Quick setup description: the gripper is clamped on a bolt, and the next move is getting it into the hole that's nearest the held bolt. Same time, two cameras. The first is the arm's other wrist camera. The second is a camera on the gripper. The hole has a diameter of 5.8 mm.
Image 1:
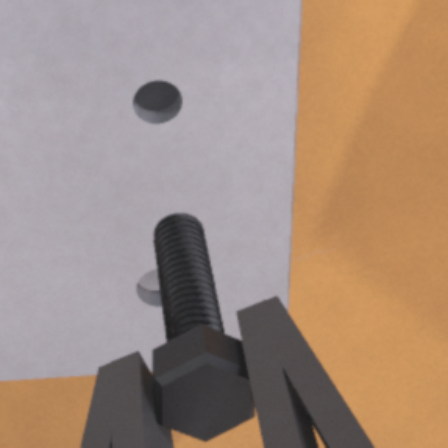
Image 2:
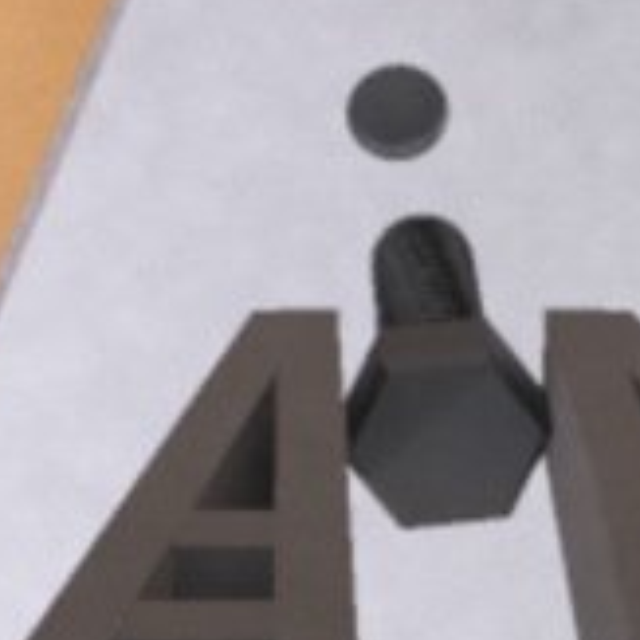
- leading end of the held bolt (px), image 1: (178, 232)
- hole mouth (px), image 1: (157, 102)
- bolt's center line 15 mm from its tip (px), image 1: (198, 353)
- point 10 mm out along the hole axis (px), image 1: (166, 152)
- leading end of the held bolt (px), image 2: (421, 259)
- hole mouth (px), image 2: (397, 113)
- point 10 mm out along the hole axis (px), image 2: (405, 173)
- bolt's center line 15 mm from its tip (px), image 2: (439, 392)
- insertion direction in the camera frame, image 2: [0.00, -0.33, 0.94]
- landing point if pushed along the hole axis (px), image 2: (401, 108)
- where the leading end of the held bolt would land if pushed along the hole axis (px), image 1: (157, 105)
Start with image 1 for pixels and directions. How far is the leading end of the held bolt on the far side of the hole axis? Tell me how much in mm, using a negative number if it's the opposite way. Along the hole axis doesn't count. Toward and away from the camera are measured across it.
0.3
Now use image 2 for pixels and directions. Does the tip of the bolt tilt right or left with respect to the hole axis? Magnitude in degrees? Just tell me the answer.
0°
